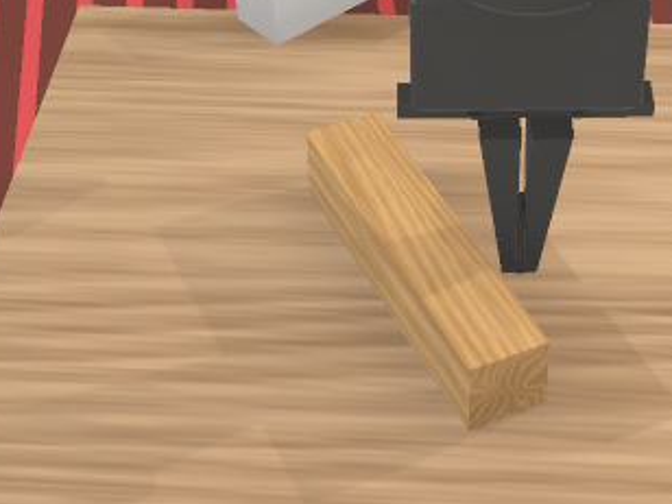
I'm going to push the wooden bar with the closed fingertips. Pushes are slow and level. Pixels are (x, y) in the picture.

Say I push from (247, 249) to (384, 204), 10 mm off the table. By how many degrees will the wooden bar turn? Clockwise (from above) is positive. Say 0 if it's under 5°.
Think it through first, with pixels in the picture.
In the picture, it goes mostly right.
The center of mass is at (419, 260). Projected to the push's height, it's at (420, 271).
The push's line passes above the center of mass.
Pushing right, above the center of mass, turns it clockwise.
Answer: 21
